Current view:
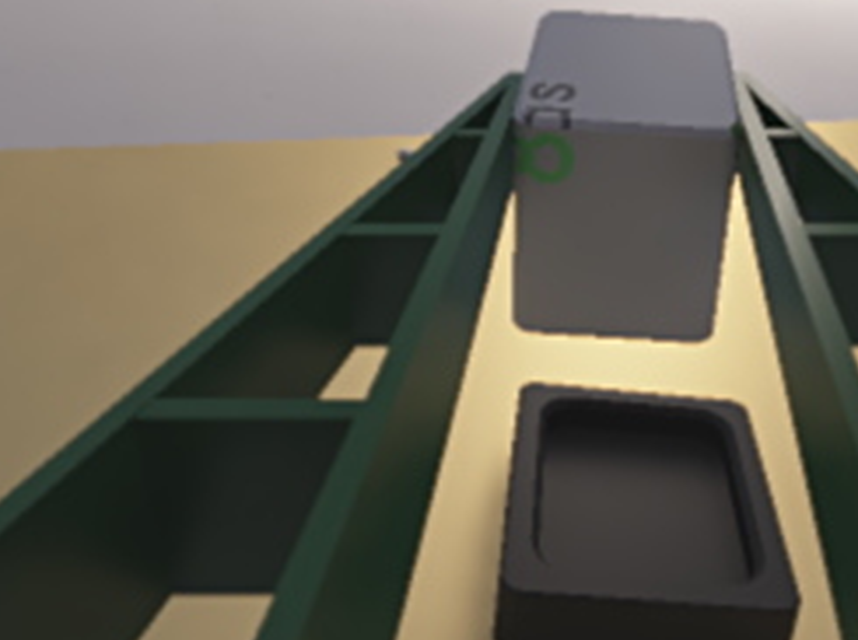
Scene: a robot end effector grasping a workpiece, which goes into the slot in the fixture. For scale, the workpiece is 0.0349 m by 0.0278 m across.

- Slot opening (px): [643, 479]
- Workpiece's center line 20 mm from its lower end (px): [624, 149]
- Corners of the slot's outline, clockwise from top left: [547, 398], [722, 414], [762, 580], [539, 564]
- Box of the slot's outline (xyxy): [539, 398, 762, 580]
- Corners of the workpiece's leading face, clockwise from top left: [541, 197], [698, 207], [708, 345], [516, 333]
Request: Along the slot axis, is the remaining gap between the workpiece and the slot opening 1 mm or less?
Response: No
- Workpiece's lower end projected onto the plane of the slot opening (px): [586, 458]
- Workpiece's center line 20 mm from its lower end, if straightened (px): [635, 139]
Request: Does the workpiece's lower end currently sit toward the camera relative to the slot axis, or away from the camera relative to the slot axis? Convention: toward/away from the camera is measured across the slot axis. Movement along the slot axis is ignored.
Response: Away
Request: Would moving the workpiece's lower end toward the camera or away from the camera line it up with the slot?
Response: Toward
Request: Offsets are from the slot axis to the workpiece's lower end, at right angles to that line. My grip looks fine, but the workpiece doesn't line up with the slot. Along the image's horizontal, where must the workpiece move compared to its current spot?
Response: To the right of it.
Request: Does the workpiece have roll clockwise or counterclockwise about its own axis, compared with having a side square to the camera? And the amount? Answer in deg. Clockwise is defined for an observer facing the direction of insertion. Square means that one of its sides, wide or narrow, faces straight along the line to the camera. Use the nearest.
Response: 1 degree counterclockwise
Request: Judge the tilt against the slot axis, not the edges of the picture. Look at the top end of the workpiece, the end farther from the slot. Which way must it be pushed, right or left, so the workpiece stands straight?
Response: Right
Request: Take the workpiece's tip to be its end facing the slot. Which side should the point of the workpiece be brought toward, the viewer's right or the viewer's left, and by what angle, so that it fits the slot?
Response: The viewer's left, 3°
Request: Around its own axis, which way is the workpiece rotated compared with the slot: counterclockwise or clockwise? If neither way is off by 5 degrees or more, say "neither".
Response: neither
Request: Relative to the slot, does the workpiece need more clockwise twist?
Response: No.
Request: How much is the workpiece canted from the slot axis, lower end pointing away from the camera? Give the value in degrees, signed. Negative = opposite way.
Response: +11
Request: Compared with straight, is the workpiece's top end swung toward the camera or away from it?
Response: The top end is swung toward the camera.
